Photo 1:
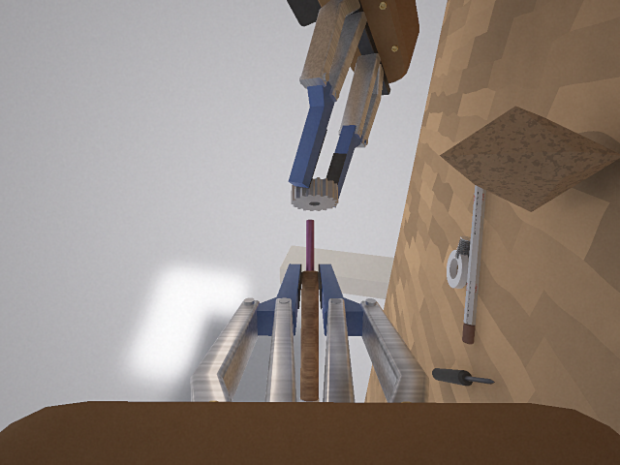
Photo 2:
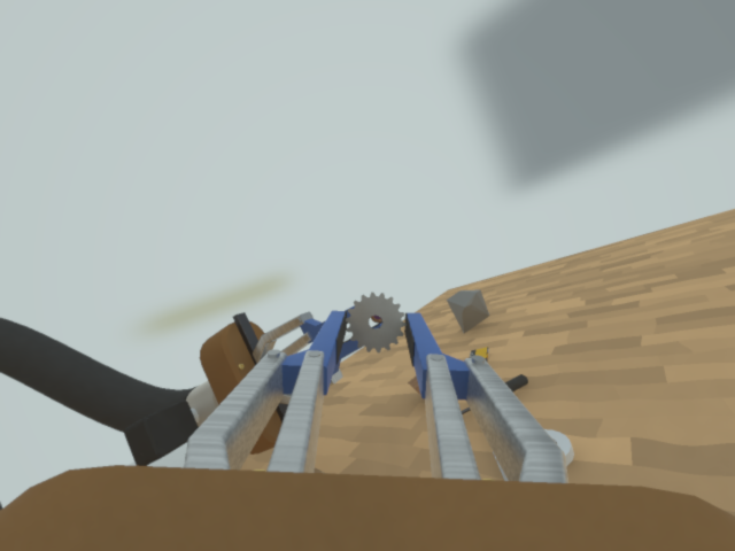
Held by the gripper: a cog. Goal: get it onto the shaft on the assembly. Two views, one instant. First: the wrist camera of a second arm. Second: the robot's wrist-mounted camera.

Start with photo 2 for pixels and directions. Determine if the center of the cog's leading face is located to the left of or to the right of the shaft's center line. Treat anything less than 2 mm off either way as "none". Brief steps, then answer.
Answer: Leading end at [375, 321], shaft at [377, 314]
Gap along the axis ≈ 11.3 mm
Pushed straight on, it lands at [375, 321]
Its miss has a component of 2.4 px to the left
Scale that way ≈ 1.62 px/mm
Offset = 2.4 / 1.62 = 1.5 mm
Answer: none

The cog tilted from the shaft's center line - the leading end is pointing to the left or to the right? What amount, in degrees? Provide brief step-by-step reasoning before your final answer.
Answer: Leading end at [375, 321]
10 mm back along its center line: [375, 322]
If it were straight, that would be at [375, 322]
The difference has a component of 0.0 px to the right
At about 1.83 px/mm, that's 0.0 / 1.83 = 0.0 mm
Its back end leans asin(0.0 / 10) = 0° that way
Answer: 0°

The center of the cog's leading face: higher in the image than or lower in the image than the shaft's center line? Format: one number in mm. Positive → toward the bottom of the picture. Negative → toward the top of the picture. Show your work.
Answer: Leading end at [375, 321], shaft at [377, 314]
Gap along the axis ≈ 11.3 mm
Pushed straight on, it lands at [375, 321]
Its miss has a component of 6.8 px toward the bottom of the picture
Scale that way ≈ 1.64 px/mm
Offset = 6.8 / 1.64 = 4.1 mm
Answer: +4.1

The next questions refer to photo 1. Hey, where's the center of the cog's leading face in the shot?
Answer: [314, 203]

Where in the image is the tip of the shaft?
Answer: [310, 220]

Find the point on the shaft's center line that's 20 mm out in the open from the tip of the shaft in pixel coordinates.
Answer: [310, 193]

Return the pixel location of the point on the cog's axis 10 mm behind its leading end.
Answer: [314, 190]

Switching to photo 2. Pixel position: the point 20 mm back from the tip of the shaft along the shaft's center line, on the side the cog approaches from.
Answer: [378, 314]

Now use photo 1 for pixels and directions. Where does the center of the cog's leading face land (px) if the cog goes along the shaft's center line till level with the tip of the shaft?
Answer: [314, 219]

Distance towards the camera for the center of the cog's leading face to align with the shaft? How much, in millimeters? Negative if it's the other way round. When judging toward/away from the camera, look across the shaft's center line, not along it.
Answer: -3.2

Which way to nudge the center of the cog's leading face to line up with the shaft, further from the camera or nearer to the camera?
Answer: further

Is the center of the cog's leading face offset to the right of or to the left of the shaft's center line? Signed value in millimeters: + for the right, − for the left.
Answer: +3.0

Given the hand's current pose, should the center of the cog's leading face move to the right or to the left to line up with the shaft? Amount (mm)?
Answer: left, 3.0 mm
